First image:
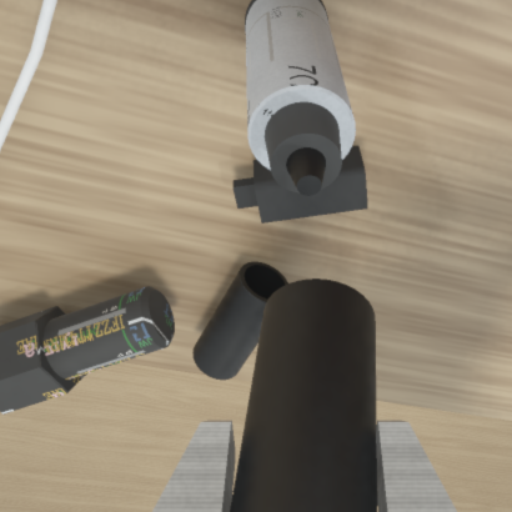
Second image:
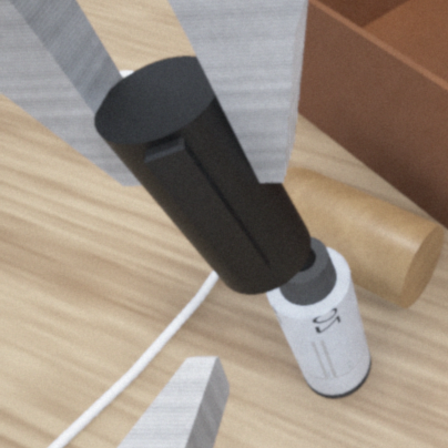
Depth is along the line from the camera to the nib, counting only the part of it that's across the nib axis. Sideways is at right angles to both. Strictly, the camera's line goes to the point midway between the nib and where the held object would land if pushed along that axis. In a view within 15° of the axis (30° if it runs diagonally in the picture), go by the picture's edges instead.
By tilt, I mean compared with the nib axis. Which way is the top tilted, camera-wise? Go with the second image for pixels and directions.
Away from the camera.
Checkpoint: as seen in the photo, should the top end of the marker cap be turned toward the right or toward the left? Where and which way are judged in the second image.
right
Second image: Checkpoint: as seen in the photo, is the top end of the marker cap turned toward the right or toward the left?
left
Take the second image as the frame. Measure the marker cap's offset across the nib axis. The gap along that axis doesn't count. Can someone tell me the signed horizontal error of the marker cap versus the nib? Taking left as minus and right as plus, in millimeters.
-7 mm
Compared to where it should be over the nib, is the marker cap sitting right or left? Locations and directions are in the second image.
left
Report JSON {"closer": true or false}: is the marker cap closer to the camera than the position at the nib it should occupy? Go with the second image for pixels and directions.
{"closer": true}
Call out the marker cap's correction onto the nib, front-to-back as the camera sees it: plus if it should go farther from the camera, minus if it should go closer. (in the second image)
+13 mm
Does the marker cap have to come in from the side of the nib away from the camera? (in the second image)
No
